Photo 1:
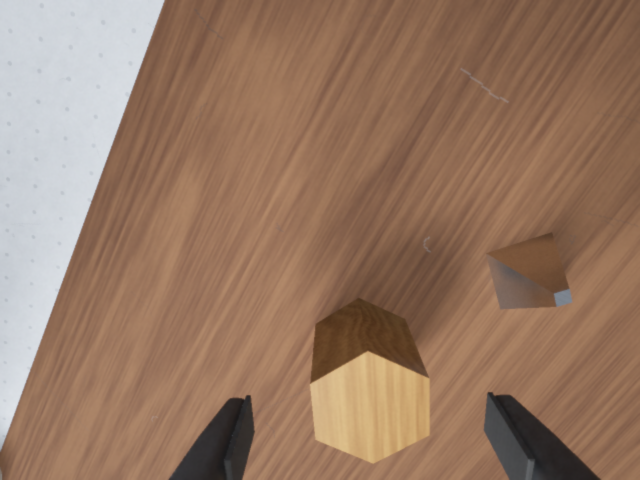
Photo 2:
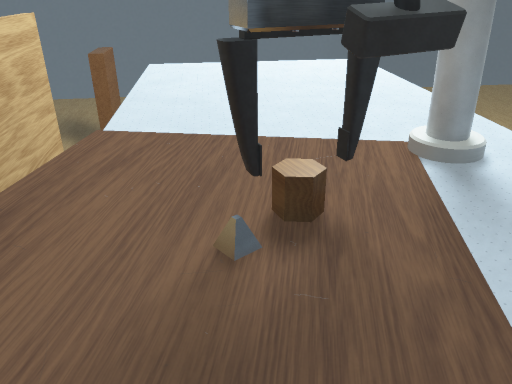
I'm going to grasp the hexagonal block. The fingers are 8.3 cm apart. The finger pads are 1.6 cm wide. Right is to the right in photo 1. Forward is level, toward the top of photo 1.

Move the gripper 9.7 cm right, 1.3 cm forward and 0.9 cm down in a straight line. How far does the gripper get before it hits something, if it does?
About 2.2 cm
